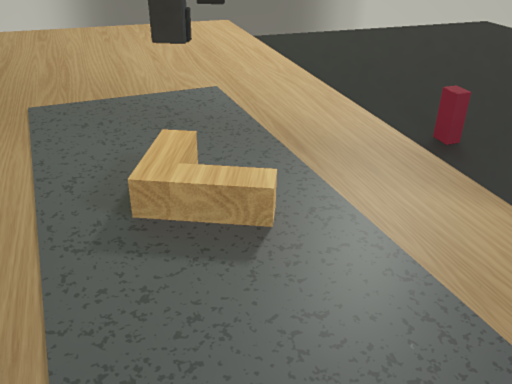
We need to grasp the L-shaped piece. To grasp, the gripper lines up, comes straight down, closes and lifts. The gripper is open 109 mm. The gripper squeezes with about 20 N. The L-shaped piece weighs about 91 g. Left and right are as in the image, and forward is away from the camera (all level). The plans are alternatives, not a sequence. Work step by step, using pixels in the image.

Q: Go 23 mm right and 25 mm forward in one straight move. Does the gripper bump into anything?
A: Path of the gripper's tip: (194, 18) to (234, 12)
Height above the table: 138 mm to 138 mm
Nothing is in the way.
Answer: No

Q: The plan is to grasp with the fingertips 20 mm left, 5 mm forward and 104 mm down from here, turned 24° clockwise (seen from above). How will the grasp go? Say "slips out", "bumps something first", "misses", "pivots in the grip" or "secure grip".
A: Open fingertips: (121, 202) and (216, 142)
Their height above the table: 34 mm
Way in: clear.
Between the pads: nothing. They close 3 mm short of it.
Answer: misses

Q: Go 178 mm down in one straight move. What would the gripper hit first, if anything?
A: Path of the gripper's tip: (194, 18) to (205, 255)
Height above the table: 138 mm to -39 mm
After 139 mm, a finger hits the table at (227, 175).
Answer: The table

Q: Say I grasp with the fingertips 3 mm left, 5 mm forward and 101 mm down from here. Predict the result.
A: Open fingertips: (180, 203) and (210, 134)
Their height above the table: 38 mm
Way in: clear.
Between the pads: nothing. They close 6 mm short of it.
Answer: The fingers miss it, and close on air.

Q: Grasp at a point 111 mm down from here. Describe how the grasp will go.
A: Open fingertips: (185, 221) and (214, 148)
Their height above the table: 27 mm
Way in: clear.
The fingers overlap it by 4 mm from their tips.
Width at the pads: 29 mm
Once gripped, the pads press on it head-on.
Weight: about 91 g
Center of mass: (191, 180), 22 mm horizontally from the middle of where it's gripped
The pads can hold that.
Answer: It's held firmly, and lifts cleanly.

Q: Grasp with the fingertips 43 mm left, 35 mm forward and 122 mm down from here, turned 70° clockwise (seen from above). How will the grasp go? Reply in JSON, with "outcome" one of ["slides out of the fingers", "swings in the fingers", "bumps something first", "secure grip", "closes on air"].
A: Open fingertips: (80, 177) and (220, 163)
Their height above the table: 16 mm
Way in: clear.
The fingers overlap it by 15 mm from their tips.
Width at the pads: 33 mm
Once gripped, the pads press on it head-on.
Weight: about 91 g
Center of mass: (191, 180), 28 mm horizontally from the middle of where it's gripped
The pads can hold that.
Answer: {"outcome": "secure grip"}

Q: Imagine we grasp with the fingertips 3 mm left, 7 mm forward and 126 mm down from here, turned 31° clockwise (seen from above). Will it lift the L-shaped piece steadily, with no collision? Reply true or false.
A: Open fingertips: (145, 225) and (243, 166)
Their height above the table: 13 mm
Way in: clear.
The fingers overlap it by 19 mm from their tips.
Width at the pads: 42 mm
Once gripped, the pads press on it about 5° from head-on.
Weight: about 91 g
Center of mass: (191, 180), 20 mm horizontally from the middle of where it's gripped
The pads can hold that.
Answer: true

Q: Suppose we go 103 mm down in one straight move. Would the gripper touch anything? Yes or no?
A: Path of the gripper's tip: (194, 18) to (201, 170)
Height above the table: 138 mm to 35 mm
Nothing is in the way.
Answer: No
